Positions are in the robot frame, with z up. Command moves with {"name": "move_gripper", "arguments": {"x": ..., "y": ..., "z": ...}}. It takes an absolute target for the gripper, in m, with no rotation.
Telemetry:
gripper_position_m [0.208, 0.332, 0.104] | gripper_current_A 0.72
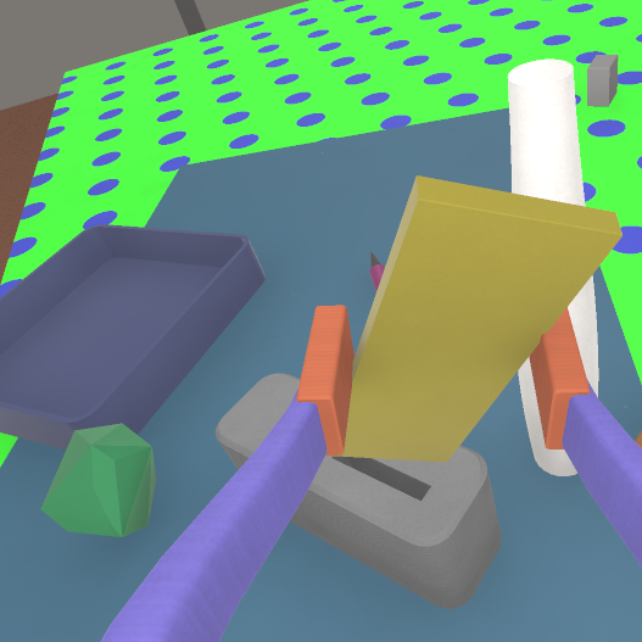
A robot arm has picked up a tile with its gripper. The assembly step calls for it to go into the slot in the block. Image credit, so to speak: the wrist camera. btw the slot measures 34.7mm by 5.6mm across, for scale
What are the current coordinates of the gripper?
[0.208, 0.332, 0.104]
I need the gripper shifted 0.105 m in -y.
{"name": "move_gripper", "arguments": {"x": 0.208, "y": 0.227, "z": 0.104}}
